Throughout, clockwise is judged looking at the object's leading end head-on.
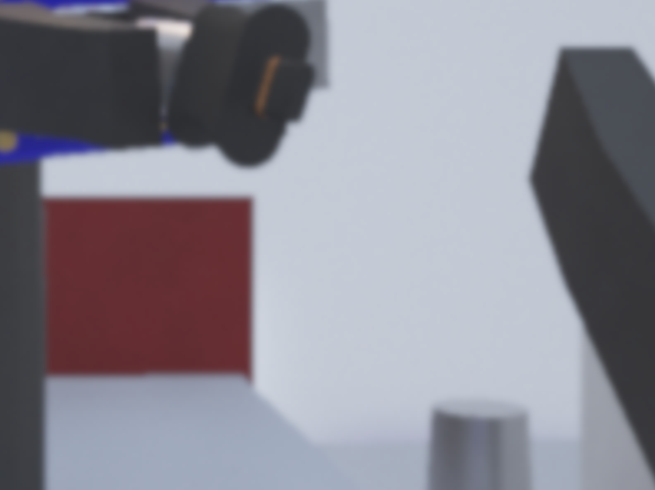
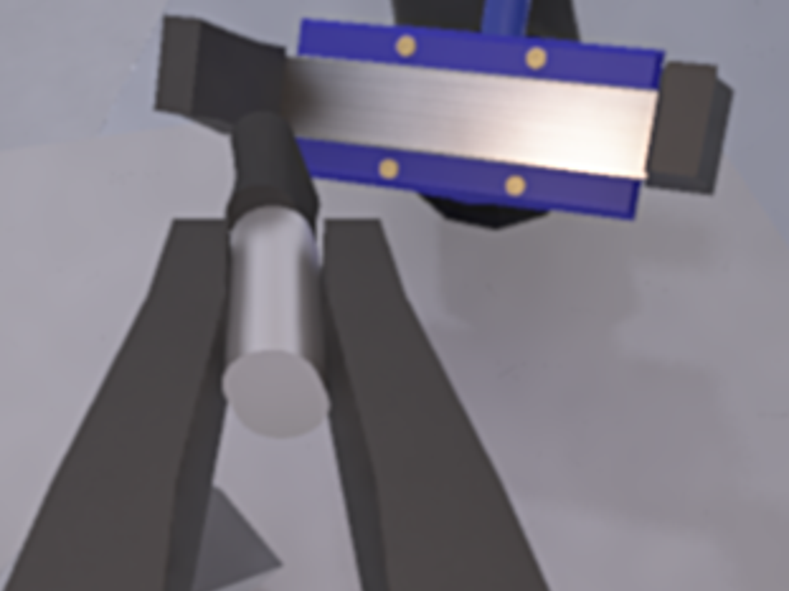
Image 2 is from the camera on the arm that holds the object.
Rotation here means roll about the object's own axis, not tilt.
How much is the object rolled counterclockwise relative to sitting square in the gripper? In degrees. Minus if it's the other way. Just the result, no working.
-20
